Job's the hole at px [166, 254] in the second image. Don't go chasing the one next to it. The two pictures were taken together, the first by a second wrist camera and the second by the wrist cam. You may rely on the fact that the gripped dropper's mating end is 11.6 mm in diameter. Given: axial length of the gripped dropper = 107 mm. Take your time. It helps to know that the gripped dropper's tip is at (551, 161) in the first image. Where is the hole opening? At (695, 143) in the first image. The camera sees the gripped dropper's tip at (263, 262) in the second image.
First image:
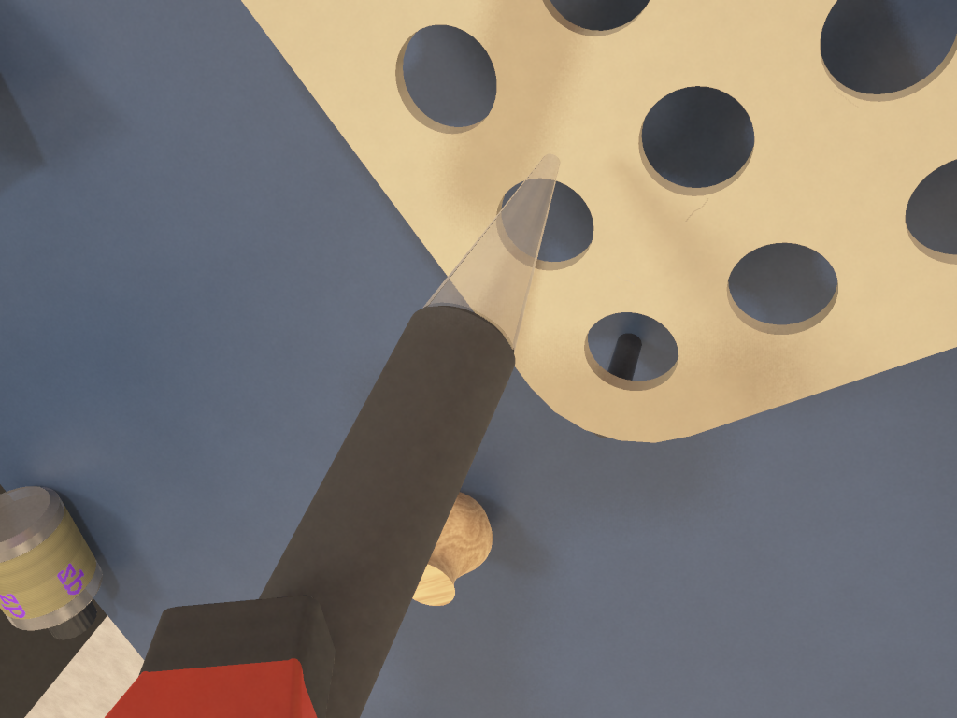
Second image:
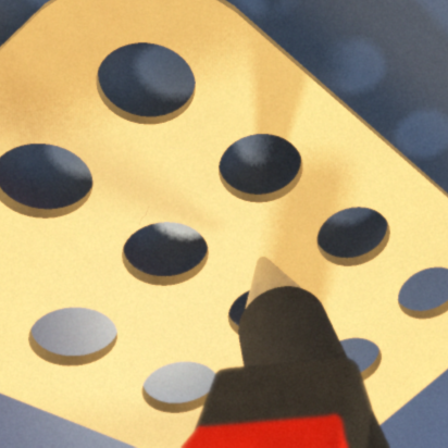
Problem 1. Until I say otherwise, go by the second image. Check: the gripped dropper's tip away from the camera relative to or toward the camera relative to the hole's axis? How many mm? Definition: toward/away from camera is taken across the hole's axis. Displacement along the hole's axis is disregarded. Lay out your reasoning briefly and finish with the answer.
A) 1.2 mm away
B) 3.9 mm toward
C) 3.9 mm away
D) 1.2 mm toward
The second image: tip at (263, 262), hole at (166, 254)
The first image: tip at (551, 161), hole at (695, 143)
Let g be the gap along the axis, d the offset away from the second image's camera, and s the offset to the right in the second image
s ≈ 16.8 mm
In the second image it looks 1.5 mm out along the axis: 0.6 g + 0.79 d - 0.07 s = 1.5
In the first image it looks 6.1 mm out along the axis: 0.35 g - 0.93 d - 0.05 s = 6.1
Solving: g = 9.6 mm, d = -3.9 mm
Answer: B
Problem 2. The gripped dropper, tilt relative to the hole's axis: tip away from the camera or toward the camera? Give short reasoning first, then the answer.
Tip at (263, 262)
30 mm back along its center line: (282, 324)
If it were straight, that would be at (276, 383)
The difference has a component of 49.9 px toward the camera
At about 4.9 px/mm, that's 49.9 / 4.9 = 10.2 mm
Its rear end leans asin(10.2 / 30) = 20° that way, so its tip points away from the camera
Answer: Away
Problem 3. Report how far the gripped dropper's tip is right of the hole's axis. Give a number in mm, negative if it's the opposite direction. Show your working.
Tip at (263, 262), hole at (166, 254)
Gap along the axis ≈ 9.5 mm
Pushed straight in, it lands at (259, 232)
Its miss has a component of 94.2 px right
Scale that way ≈ 5.59 px/mm
Offset = 94.2 / 5.59 = 16.9 mm
Answer: 16.9
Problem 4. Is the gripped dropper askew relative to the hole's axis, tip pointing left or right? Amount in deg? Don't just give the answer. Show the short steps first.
Tip at (263, 262)
30 mm back along its center line: (282, 324)
If it were straight, that would be at (276, 383)
The difference has a component of 6.0 px right
At about 6.95 px/mm, that's 6.0 / 6.95 = 0.9 mm
Its rear end leans asin(0.9 / 30) = 2° that way, so its tip points left
Answer: Left, 2°
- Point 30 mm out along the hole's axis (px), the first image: (666, 244)
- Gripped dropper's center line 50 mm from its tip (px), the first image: (389, 491)
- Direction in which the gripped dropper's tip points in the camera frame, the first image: [0.36, -0.78, 0.51]
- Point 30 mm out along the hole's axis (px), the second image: (159, 370)
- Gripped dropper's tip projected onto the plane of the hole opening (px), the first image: (567, 135)
